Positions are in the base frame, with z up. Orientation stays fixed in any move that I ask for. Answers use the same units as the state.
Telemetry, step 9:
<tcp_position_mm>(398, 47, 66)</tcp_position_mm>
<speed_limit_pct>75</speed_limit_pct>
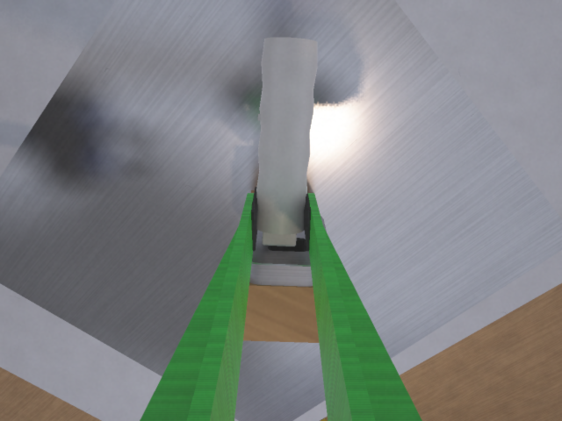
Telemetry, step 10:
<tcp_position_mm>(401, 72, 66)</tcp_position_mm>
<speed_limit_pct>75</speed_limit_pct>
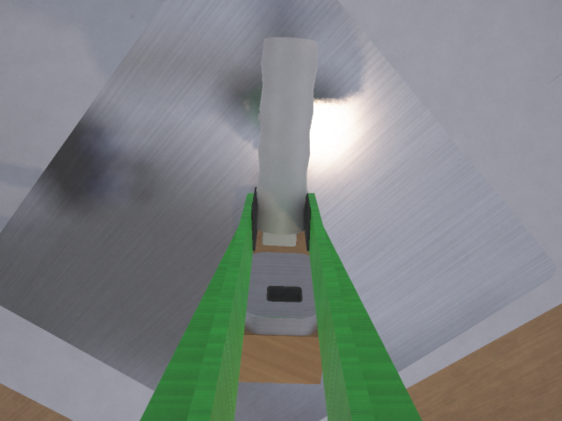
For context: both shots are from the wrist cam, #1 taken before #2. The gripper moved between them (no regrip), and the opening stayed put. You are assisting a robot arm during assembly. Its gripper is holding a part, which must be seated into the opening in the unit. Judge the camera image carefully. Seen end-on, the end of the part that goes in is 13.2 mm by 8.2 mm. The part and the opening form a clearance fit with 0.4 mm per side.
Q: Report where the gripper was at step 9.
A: (398, 47, 66)
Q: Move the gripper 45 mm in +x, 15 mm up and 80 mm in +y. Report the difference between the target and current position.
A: (45, 80, 15)
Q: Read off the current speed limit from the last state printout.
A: 75%
